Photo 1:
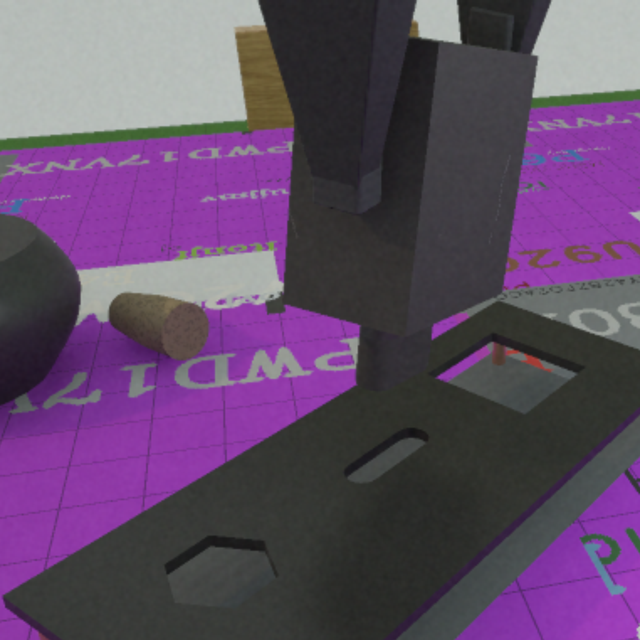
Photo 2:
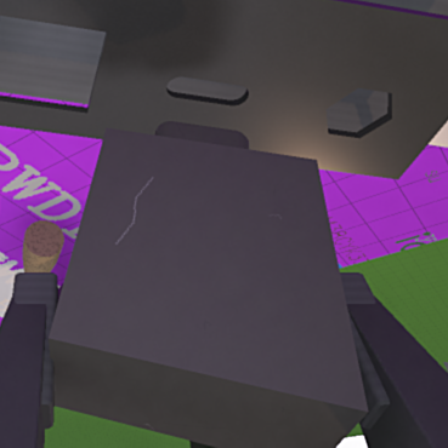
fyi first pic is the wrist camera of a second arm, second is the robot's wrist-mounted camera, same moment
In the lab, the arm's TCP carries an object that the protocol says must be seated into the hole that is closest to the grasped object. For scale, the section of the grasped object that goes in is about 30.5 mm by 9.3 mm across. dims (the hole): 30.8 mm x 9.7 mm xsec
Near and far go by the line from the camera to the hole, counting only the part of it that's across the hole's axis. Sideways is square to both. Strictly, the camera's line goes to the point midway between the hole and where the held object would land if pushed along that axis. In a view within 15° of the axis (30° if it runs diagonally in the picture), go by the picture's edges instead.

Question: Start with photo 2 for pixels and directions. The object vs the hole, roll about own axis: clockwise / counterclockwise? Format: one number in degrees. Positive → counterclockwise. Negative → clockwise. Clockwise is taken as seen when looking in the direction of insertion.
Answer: 10
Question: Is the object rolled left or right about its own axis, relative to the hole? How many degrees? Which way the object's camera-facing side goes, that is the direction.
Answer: 10° left
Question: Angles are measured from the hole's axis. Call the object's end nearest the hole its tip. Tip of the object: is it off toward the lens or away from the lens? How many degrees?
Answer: Away from the lens, 4°
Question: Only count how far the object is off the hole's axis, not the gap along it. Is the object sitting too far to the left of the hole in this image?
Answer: Yes
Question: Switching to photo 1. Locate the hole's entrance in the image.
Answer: (387, 454)
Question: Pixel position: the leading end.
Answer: (392, 375)
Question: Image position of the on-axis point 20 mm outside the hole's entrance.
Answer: (387, 391)
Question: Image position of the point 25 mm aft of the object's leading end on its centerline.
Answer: (402, 283)
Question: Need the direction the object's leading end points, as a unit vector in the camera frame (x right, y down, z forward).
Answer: [-0.14, 0.92, 0.37]
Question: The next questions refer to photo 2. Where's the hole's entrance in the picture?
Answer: (207, 91)
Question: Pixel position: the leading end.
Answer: (201, 135)
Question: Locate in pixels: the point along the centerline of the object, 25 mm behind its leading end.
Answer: (198, 192)
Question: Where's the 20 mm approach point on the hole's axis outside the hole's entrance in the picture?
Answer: (219, 129)
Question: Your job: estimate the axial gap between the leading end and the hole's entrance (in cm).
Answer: 2.13
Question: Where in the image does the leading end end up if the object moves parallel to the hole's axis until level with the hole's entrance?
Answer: (191, 95)
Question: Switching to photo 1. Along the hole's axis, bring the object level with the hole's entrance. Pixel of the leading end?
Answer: (392, 441)
